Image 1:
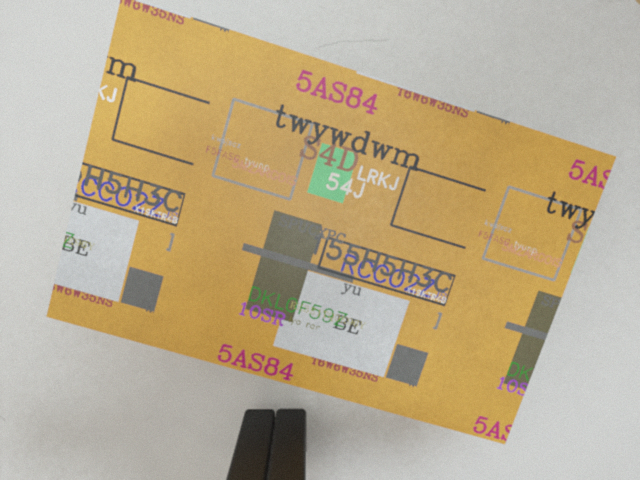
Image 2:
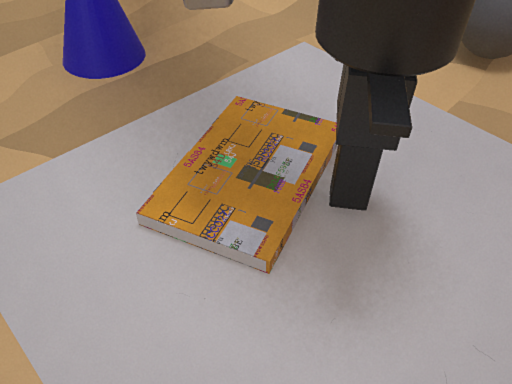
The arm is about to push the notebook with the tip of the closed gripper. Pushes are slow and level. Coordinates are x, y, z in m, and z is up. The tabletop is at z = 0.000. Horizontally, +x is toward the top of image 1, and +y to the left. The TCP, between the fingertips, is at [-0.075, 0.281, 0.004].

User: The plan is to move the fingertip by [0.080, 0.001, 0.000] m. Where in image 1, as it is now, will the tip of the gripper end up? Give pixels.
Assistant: [269, 174]

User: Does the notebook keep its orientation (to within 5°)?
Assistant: No
